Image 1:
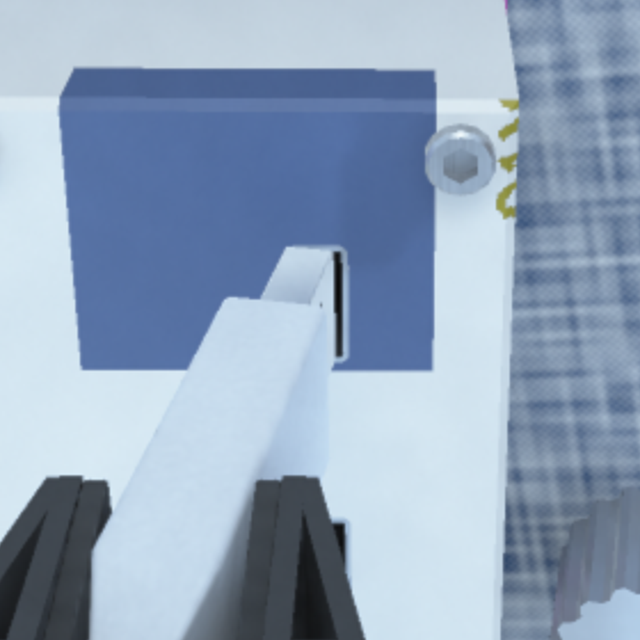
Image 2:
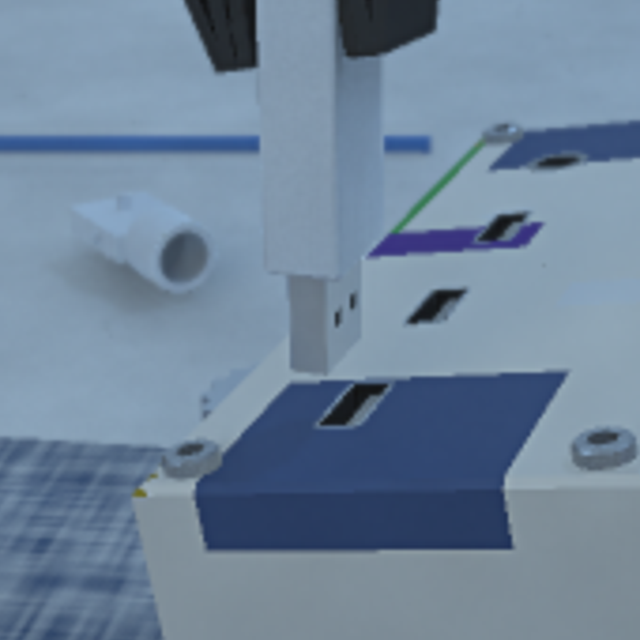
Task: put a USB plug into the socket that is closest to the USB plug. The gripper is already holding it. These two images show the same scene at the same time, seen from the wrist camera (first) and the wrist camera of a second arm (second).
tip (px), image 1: (311, 303)
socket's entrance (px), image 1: (318, 305)
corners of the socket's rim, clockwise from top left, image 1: (292, 250), (342, 250), (343, 357), (295, 357)
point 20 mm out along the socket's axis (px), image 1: (306, 429)
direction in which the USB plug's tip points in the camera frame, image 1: [0.17, -0.38, 0.91]
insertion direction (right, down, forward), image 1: [0.00, -0.38, 0.92]
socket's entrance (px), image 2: (355, 404)
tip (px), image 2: (327, 354)
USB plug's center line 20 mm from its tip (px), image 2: (323, 186)
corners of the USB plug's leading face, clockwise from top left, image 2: (326, 332), (362, 337), (327, 376), (289, 371)
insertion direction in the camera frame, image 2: [0.18, 0.95, 0.27]
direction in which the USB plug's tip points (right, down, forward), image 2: [0.02, 0.94, 0.33]
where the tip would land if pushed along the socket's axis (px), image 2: (340, 423)
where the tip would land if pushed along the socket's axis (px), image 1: (316, 256)

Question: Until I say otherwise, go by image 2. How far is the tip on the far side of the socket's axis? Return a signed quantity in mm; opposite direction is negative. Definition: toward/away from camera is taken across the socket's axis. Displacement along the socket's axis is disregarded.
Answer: -5.1

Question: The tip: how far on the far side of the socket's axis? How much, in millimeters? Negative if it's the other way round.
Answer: -5.1

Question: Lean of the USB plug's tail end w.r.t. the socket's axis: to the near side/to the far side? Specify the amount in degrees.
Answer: near side, 4°

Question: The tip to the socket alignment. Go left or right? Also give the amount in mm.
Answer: right, 2.1 mm

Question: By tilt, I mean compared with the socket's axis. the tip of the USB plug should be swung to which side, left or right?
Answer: right

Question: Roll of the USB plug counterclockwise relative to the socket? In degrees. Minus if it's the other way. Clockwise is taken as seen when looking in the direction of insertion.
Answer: 0

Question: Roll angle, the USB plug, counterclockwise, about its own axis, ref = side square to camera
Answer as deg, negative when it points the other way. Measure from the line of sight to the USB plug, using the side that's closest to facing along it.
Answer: -20

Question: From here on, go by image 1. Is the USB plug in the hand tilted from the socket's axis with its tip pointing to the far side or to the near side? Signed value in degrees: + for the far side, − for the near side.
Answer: -1

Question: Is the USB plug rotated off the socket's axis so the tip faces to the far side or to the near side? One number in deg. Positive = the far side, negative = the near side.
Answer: -1
